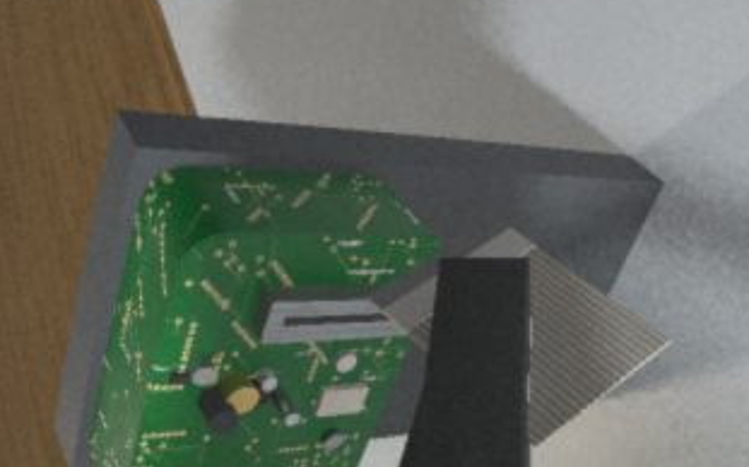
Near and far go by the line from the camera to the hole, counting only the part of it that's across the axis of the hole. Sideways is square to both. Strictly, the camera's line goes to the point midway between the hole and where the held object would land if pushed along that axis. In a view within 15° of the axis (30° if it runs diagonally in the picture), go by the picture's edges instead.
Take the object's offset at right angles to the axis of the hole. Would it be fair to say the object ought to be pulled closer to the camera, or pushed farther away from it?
pushed
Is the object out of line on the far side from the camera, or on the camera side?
On the camera side, 20.5 mm.
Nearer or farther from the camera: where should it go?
farther
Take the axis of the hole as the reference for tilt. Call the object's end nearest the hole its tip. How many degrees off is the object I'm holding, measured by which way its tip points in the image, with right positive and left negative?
-8°
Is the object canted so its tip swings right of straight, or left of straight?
Left
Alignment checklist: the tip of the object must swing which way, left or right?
right
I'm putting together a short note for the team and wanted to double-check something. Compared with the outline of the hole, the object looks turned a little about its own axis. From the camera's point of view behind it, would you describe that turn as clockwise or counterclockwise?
Counterclockwise
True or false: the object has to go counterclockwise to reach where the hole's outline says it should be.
False.
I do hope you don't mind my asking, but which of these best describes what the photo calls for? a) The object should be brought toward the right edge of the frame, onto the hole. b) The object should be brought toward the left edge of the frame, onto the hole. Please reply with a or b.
b
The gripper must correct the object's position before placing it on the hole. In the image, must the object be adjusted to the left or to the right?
To the left
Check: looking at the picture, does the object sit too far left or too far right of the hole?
Too far right
